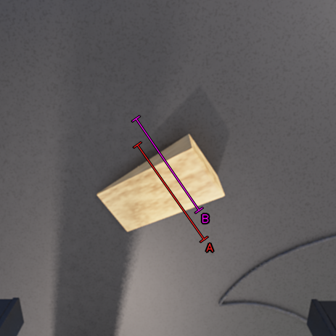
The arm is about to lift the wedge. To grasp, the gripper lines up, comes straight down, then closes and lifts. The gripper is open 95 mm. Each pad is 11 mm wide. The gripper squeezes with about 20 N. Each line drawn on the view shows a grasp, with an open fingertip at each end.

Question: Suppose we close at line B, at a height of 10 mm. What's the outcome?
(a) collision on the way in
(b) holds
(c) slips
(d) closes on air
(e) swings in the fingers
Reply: b
